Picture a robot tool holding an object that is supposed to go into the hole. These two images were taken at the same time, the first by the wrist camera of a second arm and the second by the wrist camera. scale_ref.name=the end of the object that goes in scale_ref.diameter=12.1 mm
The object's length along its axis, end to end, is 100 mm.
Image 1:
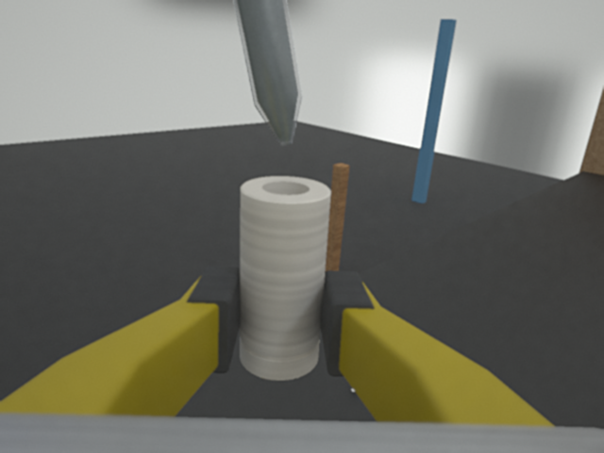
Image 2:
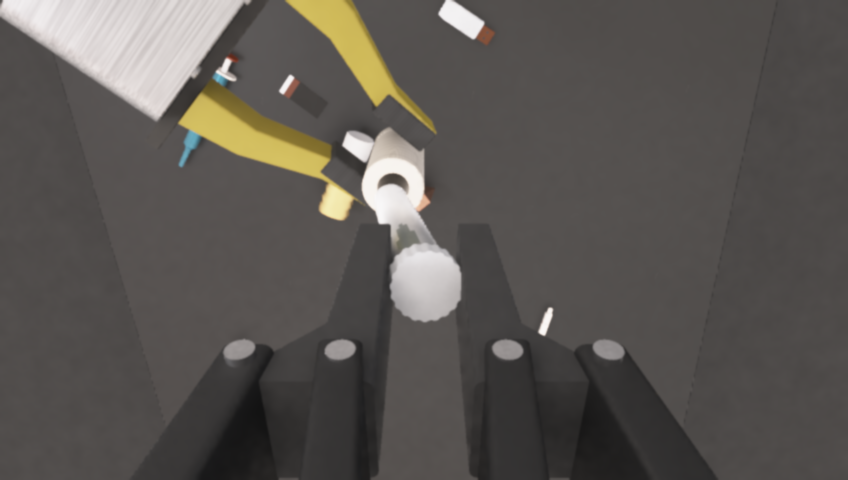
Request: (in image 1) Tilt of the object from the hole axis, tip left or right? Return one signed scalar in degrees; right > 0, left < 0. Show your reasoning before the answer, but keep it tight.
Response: Tip at (286, 143)
30 mm back along its center line: (262, 16)
If it were straight, that would be at (291, 15)
The difference has a component of 28.3 px left
At about 4.33 px/mm, that's 28.3 / 4.33 = 6.5 mm
Its tail end leans asin(6.5 / 30) = 13° that way, so its tip points right
So: 13
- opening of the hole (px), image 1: (285, 187)
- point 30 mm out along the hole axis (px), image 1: (290, 69)
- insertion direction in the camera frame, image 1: [-0.05, 0.93, 0.36]
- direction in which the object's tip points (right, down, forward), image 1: [0.17, 0.91, 0.37]
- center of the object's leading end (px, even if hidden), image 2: (388, 195)
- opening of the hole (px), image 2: (393, 188)
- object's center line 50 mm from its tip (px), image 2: (402, 227)
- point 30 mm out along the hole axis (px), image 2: (388, 217)
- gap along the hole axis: 12.1 mm
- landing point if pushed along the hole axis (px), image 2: (390, 184)
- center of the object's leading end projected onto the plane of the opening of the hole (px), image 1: (284, 189)
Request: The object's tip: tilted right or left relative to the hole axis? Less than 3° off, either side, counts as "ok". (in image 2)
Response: left
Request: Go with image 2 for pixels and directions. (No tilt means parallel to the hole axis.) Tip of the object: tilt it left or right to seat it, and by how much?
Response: Right by 6°
